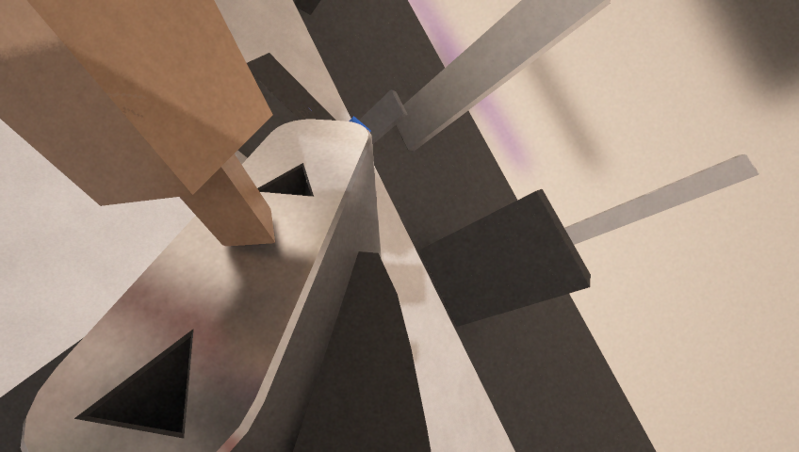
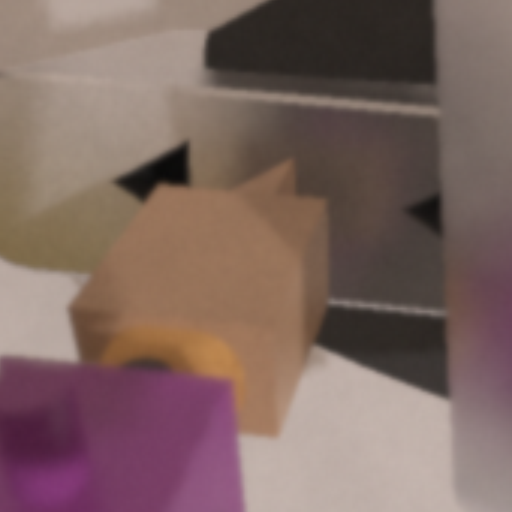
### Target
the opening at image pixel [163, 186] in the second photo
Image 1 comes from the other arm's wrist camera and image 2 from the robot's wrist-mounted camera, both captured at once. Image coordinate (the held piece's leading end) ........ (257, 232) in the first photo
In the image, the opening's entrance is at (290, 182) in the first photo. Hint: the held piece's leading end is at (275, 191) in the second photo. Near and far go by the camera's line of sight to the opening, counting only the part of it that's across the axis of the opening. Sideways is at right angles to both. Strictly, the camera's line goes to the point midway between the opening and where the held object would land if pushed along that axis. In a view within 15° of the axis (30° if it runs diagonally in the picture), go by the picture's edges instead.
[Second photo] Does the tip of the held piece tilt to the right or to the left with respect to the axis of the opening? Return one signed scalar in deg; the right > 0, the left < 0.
+1.6
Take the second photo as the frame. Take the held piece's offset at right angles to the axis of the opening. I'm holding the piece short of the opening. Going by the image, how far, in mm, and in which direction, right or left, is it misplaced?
12 mm, right
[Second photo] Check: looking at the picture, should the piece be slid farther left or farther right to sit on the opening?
Farther left
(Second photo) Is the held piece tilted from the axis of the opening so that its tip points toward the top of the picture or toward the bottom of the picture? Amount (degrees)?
Up, 12.1 degrees
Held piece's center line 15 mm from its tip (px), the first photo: (175, 122)
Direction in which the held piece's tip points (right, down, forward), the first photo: [0.21, 0.72, 0.66]
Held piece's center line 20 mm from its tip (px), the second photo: (222, 290)
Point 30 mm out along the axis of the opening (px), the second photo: (39, 269)
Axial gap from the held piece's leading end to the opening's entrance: 1 mm
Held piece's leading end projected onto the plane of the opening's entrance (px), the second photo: (276, 189)
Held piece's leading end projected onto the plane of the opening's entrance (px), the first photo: (259, 237)
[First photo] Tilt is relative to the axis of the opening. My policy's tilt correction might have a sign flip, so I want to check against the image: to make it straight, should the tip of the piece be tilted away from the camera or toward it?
The tip should be tilted away from the camera.
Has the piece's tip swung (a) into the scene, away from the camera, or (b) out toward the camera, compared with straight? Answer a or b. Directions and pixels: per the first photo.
b
